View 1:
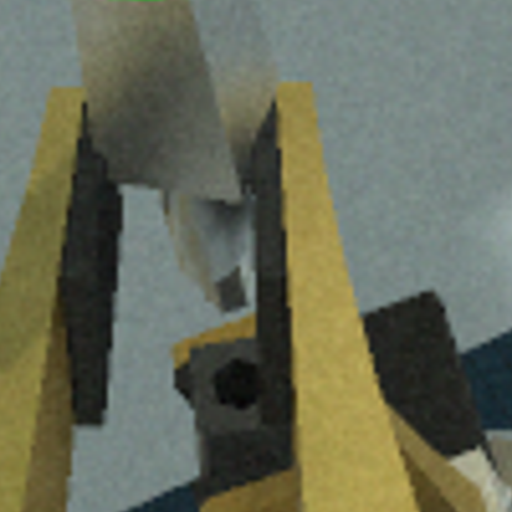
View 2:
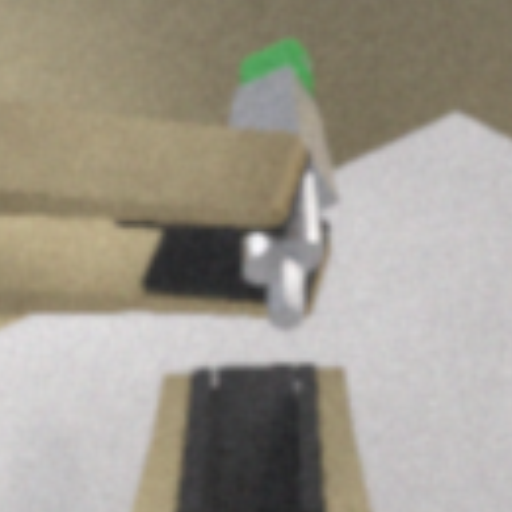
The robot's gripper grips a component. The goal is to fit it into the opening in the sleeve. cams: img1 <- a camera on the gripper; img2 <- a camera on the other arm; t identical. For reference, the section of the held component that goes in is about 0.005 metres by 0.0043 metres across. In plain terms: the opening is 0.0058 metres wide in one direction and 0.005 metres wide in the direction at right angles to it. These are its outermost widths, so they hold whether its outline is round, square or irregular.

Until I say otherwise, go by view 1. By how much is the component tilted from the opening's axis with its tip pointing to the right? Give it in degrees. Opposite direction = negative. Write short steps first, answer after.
Tip at [230, 291]
30 mm back along its center line: [184, 100]
If it were straight, that would be at [219, 93]
The difference has a component of 35.5 px to the left
At about 11.72 px/mm, that's 35.5 / 11.72 = 3.0 mm
Its tail end leans asin(3.0 / 30) = 6° that way, so its tip points to the right
Answer: +6
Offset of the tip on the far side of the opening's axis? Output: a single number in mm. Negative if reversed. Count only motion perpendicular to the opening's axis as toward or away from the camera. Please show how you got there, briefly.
View 1: tip at [230, 291], opening at [239, 383]
View 2: tip at [286, 319], opening at [256, 386]
Let g be the gap along the axis, d the offset away from view 1's camera, and s the offset to the right in view 1
s ≈ -0.4 mm
In view 1 it looks 8.3 mm out along the axis: 0.49 g + 0.87 d = 8.3
In view 2 it looks 8.3 mm out along the axis: 0.81 g + 0.11 d + 0.58 s = 8.3
Solving: g = 10.0 mm, d = 3.9 mm
Answer: +3.9
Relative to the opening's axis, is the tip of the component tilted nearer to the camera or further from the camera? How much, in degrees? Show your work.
If it were straight, the component would be seen about 32° from end-on
It's seen about 32° from end-on
Its tail end leans 32 - 32 = 0°
Answer: 0°
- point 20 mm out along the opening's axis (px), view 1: [233, 268]
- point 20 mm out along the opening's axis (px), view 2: [254, 262]
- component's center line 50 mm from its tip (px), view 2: [276, 97]
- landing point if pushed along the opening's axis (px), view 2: [288, 384]
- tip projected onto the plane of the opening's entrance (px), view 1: [233, 347]
